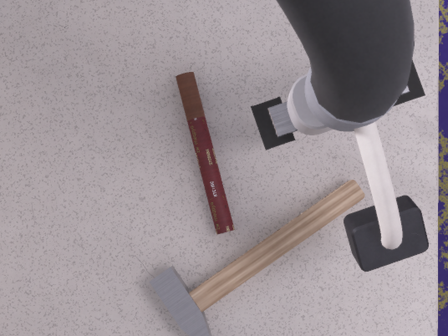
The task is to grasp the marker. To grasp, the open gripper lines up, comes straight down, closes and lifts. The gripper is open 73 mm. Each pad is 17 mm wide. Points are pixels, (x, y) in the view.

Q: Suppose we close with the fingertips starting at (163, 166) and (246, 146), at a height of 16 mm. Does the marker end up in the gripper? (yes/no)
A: no
